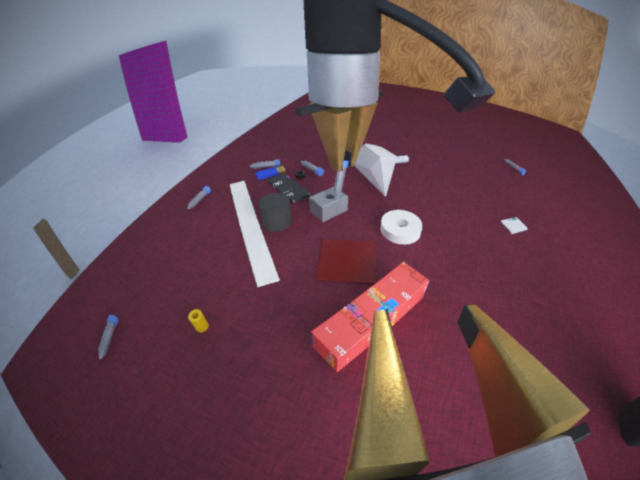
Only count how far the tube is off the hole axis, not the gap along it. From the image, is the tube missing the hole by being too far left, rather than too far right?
No
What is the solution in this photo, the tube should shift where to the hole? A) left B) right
A
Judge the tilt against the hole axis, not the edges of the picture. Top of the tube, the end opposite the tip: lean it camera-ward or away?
Camera-ward
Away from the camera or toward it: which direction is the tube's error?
Toward the camera.
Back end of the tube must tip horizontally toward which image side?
Left
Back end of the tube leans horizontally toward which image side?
Right
